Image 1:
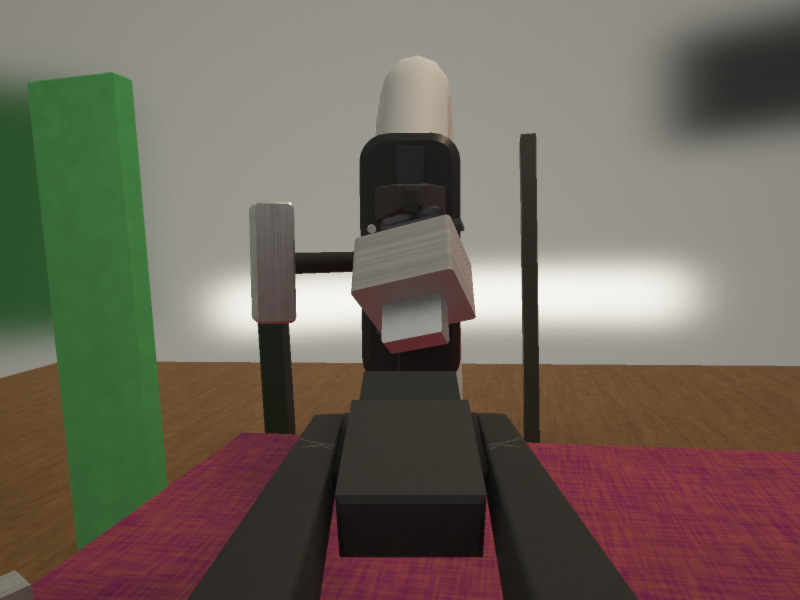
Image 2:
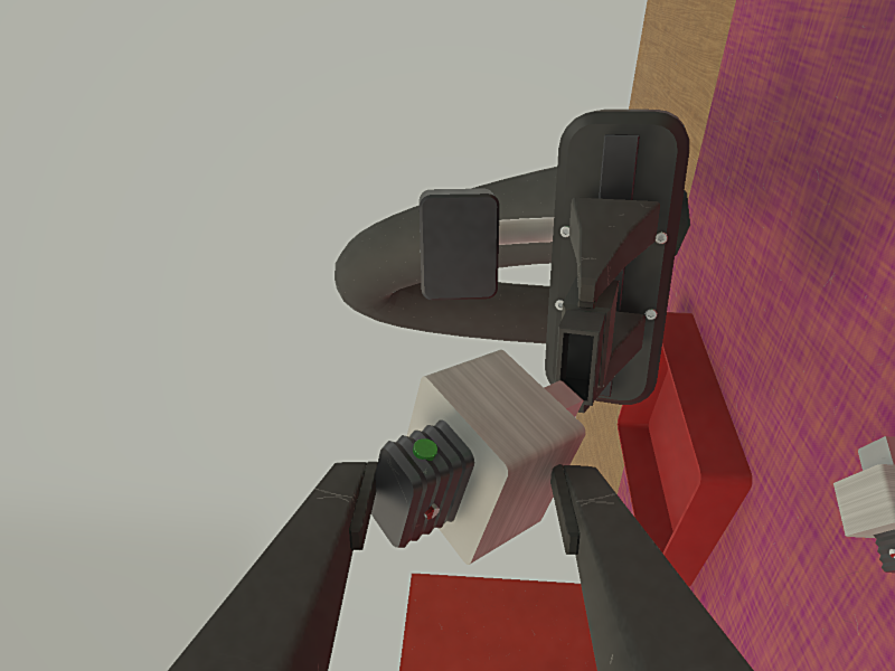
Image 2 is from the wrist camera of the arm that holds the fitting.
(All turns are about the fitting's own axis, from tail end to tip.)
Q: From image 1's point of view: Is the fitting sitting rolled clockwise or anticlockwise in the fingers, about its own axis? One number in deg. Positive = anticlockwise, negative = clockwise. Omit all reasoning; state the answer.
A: +19.7
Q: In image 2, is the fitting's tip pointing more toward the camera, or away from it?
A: Away
